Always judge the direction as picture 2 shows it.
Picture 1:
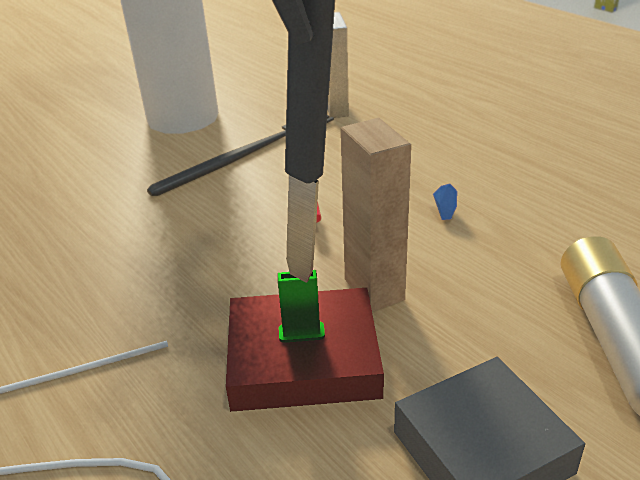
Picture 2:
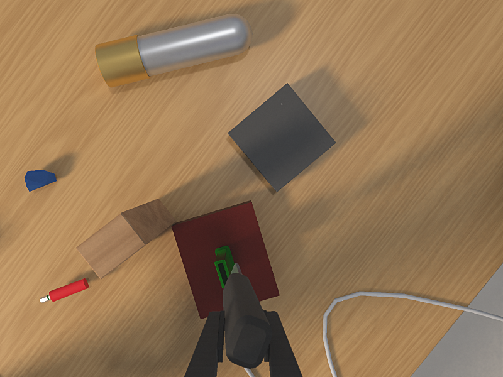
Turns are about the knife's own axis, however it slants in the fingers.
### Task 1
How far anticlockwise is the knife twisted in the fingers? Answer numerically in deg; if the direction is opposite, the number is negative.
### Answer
-22
